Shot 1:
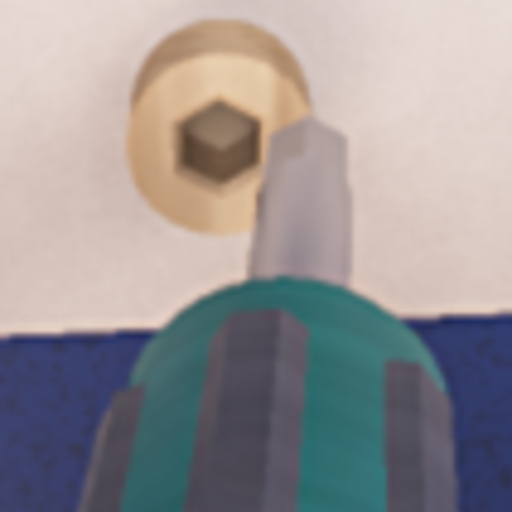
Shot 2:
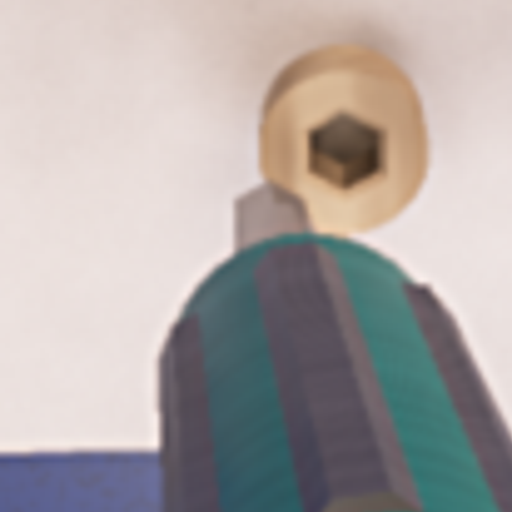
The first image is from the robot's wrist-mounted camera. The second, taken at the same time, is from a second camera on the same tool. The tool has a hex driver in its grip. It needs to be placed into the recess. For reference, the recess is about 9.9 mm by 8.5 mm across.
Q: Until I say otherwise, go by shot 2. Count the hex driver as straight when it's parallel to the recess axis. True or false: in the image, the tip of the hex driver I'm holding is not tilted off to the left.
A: False
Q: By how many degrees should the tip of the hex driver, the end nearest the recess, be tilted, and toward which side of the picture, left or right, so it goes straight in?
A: 5° to the right
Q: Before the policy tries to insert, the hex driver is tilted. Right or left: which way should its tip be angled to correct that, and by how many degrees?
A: Right, 5 degrees
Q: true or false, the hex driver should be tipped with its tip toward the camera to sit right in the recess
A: true
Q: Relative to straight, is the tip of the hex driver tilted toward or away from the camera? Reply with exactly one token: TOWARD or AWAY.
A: AWAY
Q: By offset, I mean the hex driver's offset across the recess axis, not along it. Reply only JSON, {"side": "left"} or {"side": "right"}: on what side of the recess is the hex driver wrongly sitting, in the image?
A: {"side": "left"}
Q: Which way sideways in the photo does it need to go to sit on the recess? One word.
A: right
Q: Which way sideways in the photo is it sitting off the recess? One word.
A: left
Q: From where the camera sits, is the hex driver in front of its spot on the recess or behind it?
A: behind
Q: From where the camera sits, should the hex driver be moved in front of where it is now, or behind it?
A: in front
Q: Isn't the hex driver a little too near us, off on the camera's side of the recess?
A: No
